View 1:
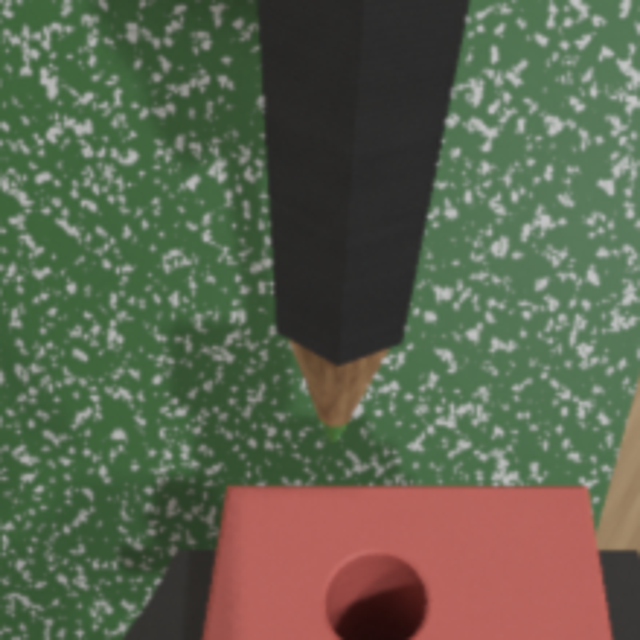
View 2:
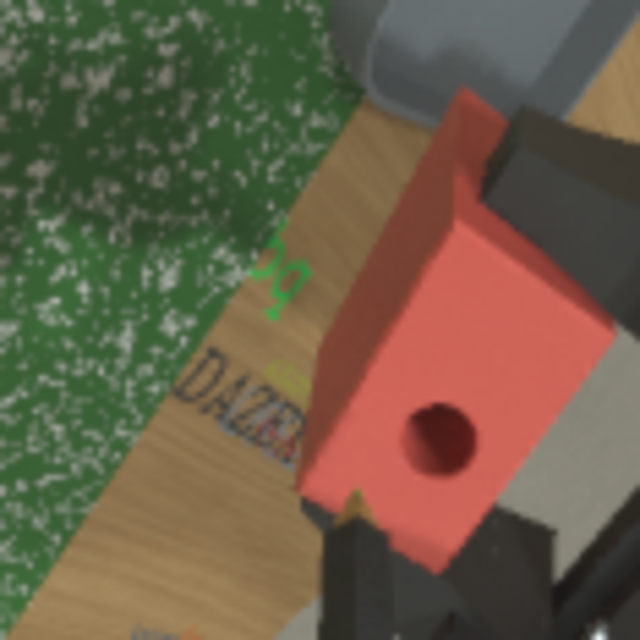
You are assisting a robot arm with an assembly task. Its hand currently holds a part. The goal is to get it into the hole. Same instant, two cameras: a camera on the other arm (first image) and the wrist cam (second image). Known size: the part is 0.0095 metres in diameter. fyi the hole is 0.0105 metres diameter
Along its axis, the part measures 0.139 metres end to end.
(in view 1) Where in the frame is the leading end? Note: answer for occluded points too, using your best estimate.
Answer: [333, 437]
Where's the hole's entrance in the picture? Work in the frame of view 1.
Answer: [375, 599]
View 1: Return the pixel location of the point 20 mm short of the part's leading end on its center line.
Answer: [345, 266]
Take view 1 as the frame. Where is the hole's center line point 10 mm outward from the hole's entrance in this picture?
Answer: [371, 563]
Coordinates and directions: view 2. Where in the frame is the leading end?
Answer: [356, 491]
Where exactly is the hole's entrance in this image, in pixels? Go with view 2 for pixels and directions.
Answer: [437, 443]
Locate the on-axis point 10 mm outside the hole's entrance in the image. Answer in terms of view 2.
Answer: [435, 485]
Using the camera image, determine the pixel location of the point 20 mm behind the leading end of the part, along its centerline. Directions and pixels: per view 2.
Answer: [356, 569]
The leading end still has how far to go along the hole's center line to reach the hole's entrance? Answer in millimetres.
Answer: 15.4 mm
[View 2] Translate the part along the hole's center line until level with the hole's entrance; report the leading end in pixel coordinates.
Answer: [364, 426]
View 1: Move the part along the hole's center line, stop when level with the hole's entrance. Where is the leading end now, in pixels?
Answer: [347, 513]
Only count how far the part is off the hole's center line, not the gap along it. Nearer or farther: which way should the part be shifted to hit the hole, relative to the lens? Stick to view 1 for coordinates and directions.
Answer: Nearer
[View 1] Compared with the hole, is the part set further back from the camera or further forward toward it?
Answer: Further back
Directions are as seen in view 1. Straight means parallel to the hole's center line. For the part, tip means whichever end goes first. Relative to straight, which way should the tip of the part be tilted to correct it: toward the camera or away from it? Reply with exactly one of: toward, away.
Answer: toward
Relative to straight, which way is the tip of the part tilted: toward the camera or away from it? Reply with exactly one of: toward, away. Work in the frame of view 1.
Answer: away
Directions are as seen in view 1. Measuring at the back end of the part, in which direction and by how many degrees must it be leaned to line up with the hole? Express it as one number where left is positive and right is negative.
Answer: +8°
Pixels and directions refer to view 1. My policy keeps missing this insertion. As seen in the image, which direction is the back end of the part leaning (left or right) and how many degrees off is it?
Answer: Right, 8 degrees
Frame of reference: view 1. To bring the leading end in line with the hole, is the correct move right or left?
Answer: Right
